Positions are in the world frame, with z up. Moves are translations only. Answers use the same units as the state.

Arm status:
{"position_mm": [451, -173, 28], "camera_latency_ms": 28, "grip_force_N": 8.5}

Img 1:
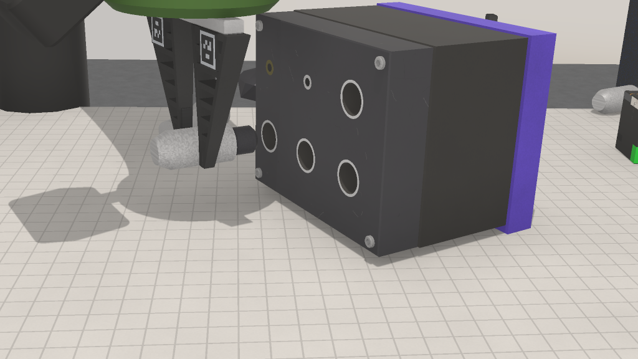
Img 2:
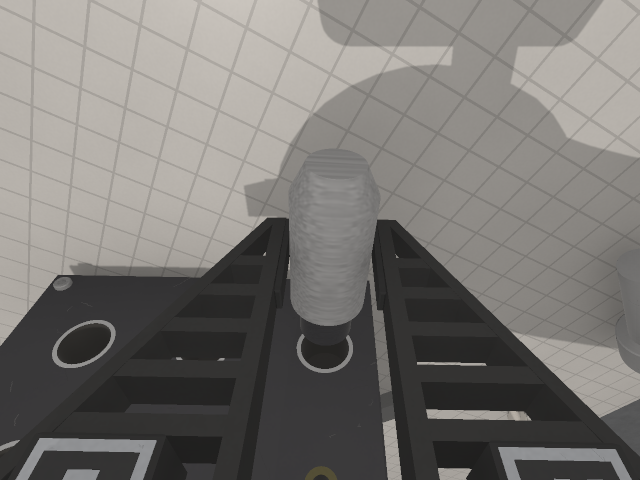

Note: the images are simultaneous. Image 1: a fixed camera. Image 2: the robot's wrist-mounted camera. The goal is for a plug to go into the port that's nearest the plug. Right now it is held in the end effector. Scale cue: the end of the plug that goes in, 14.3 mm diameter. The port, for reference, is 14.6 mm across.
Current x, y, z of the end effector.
[451, -173, 28]
